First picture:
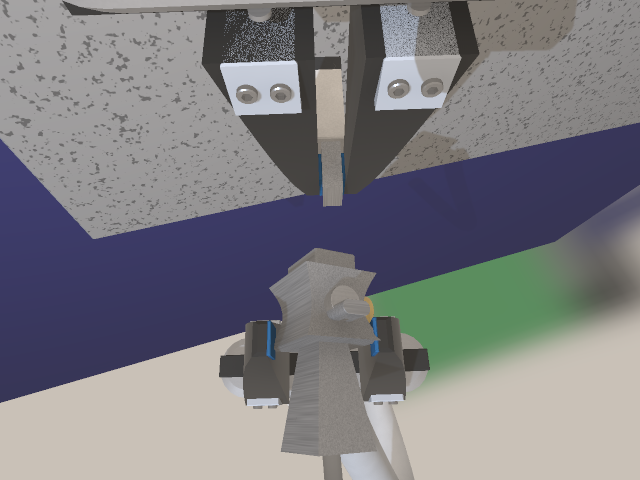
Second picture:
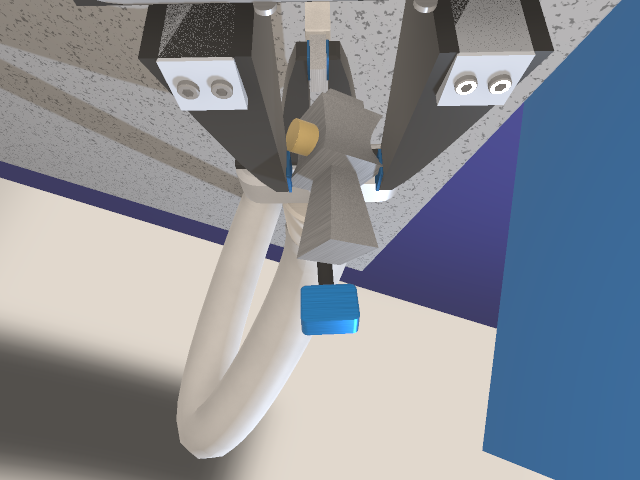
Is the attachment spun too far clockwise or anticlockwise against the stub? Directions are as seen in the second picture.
clockwise

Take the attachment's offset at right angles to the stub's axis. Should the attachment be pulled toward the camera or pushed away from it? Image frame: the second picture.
pushed

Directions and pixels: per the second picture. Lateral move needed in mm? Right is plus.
-6.6 mm

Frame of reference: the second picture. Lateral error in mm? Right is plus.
6.6 mm

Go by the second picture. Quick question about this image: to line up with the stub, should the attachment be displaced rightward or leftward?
It should be displaced leftward.

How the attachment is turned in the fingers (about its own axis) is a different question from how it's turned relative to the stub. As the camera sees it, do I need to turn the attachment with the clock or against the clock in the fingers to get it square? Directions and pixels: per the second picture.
against

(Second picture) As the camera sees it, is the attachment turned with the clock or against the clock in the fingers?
with
